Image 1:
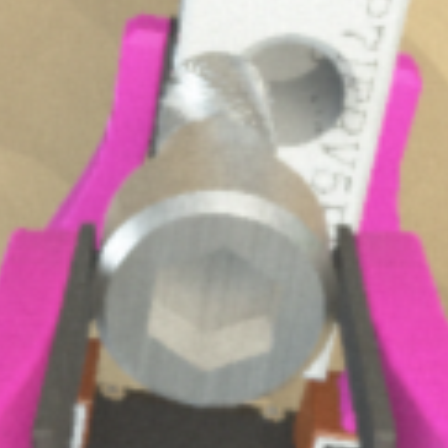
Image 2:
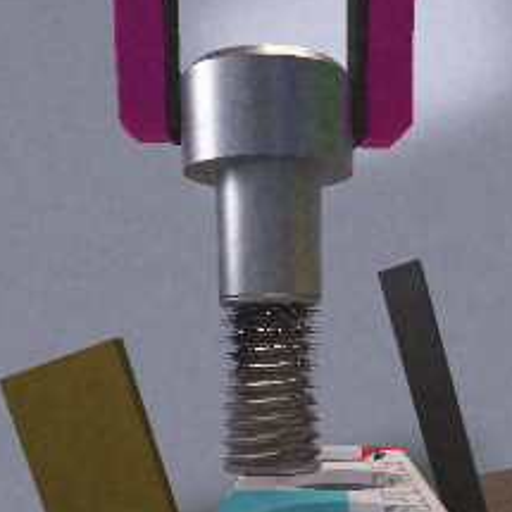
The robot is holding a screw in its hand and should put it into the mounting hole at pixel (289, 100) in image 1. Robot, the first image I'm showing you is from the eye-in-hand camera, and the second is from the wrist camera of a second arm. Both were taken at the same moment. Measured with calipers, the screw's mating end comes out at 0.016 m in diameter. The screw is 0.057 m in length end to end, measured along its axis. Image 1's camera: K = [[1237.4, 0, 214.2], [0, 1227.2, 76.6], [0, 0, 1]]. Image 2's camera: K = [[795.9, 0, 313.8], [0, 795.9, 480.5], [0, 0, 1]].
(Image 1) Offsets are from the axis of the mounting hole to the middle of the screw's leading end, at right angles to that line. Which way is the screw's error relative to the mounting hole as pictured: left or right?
Left
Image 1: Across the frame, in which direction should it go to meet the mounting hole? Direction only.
right
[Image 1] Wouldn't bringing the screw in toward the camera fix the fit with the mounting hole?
No
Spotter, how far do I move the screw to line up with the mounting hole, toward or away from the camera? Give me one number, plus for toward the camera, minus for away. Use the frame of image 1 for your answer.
-1 mm
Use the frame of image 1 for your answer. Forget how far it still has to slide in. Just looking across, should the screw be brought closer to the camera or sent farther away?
farther away
